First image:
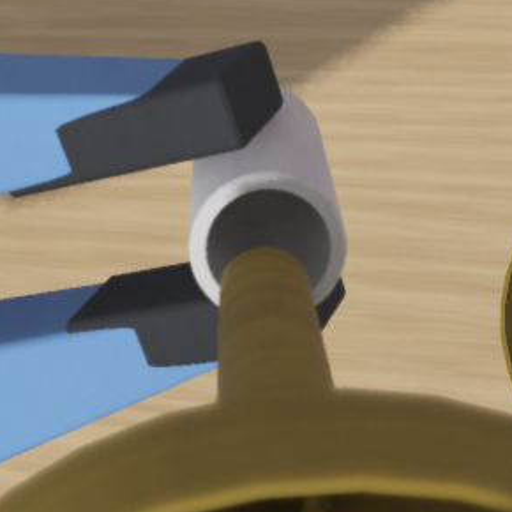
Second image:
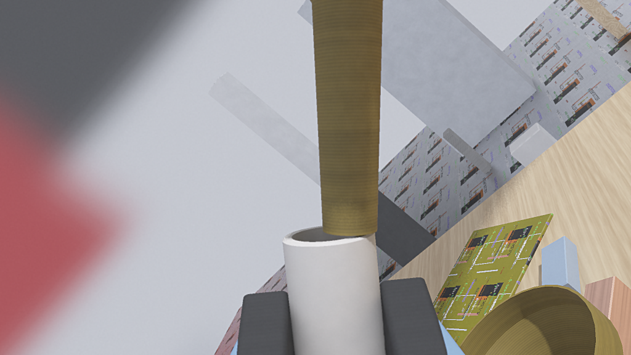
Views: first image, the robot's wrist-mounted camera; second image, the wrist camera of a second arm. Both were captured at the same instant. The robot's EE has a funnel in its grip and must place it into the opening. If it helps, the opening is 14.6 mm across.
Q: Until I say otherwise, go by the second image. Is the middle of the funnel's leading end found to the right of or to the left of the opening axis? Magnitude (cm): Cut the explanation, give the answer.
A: right, 0.4 cm
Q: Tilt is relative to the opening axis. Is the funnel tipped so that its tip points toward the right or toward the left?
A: Its tip points toward the left.
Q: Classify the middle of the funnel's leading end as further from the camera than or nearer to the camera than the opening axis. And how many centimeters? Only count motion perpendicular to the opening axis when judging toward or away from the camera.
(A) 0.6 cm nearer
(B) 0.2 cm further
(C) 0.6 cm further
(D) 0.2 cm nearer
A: D
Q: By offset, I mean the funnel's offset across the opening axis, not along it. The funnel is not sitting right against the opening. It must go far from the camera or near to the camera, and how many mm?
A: Far from the camera, by 2 mm.
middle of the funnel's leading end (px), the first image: [264, 288]
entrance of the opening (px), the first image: [268, 249]
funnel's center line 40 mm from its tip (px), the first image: [284, 472]
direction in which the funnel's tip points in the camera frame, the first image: [-0.04, -0.49, 0.87]
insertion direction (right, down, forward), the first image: [-0.02, -0.42, 0.91]
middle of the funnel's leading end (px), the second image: [349, 230]
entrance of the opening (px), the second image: [328, 233]
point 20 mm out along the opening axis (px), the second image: [317, 131]
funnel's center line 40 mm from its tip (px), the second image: [347, 17]
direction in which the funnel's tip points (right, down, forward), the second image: [0.02, 0.99, 0.11]
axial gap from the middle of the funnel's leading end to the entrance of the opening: 0.1 cm
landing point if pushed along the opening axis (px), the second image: [350, 233]
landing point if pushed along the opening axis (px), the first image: [264, 287]
